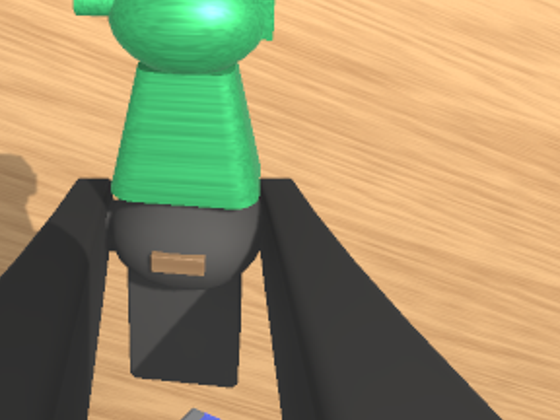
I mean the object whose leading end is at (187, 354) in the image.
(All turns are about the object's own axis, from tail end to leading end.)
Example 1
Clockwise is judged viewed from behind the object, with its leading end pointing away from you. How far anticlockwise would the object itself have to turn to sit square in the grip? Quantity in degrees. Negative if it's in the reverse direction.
7
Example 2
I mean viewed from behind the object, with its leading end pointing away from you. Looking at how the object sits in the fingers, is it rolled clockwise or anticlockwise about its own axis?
clockwise
